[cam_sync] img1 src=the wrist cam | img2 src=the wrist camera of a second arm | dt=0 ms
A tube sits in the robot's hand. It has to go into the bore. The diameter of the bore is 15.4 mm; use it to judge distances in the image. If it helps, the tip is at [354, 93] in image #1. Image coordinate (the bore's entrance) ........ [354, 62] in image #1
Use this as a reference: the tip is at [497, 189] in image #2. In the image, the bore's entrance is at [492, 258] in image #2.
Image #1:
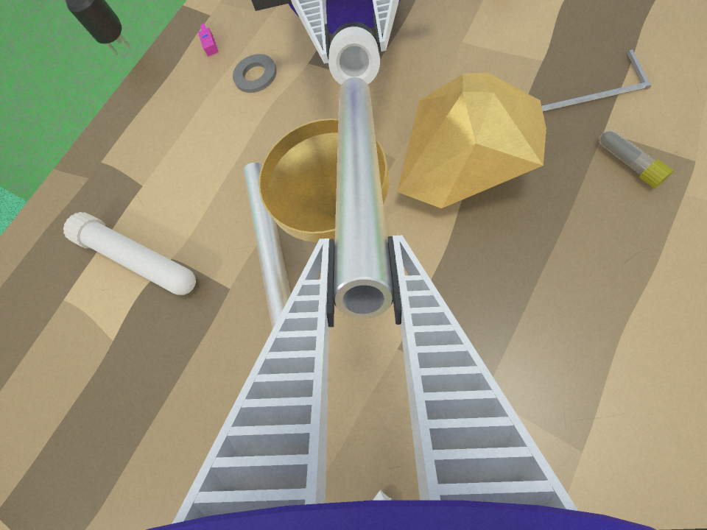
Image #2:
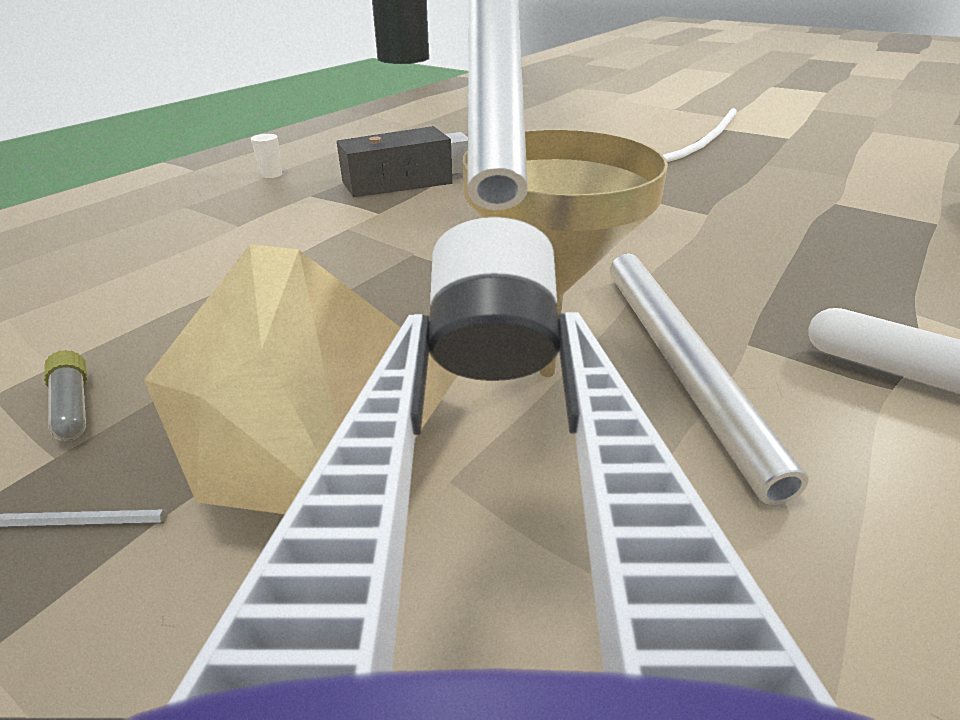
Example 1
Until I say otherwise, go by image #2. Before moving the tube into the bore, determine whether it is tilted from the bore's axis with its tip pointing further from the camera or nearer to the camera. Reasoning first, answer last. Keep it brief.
Tip at [497, 189]
50 mm back along its center line: [494, 55]
If it were straight, that would be at [495, 60]
The difference has a component of 5.2 px nearer to the camera
At about 3.21 px/mm, that's 5.2 / 3.21 = 1.6 mm
Its tail end leans asin(1.6 / 50) = 2° that way, so its tip points further from the camera
Answer: further
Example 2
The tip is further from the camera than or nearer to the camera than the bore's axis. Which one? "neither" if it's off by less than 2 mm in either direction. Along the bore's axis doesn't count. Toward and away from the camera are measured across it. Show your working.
Image #2: tip at [497, 189], bore at [492, 258]
Image #1: tip at [354, 93], bore at [354, 62]
Let g be the gap along the axis, d the offset away from image #2's camera, and s the offset to the right in image #2
s ≈ 1.3 mm
In image #2 it looks 16.8 mm out along the axis: 0.79 g - 0.61 d = 16.8
In image #1 it looks 13.3 mm out along the axis: 0.32 g + 0.94 d + 0.13 s = 13.3
Solving: g = 25.4 mm, d = 5.3 mm
Answer: further
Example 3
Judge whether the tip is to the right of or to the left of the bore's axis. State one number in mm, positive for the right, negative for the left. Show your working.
Tip at [497, 189], bore at [492, 258]
Gap along the axis ≈ 25.3 mm
Pushed straight in, it lands at [498, 272]
Its miss has a component of 5.8 px to the right
Scale that way ≈ 4.47 px/mm
Offset = 5.8 / 4.47 = 1.3 mm
Answer: +1.3
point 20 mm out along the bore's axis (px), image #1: [355, 77]
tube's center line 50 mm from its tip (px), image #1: [356, 140]
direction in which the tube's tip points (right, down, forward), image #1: [-0.01, -0.66, 0.75]
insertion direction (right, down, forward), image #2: [0.00, 0.88, -0.47]
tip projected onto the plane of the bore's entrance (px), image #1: [353, 73]
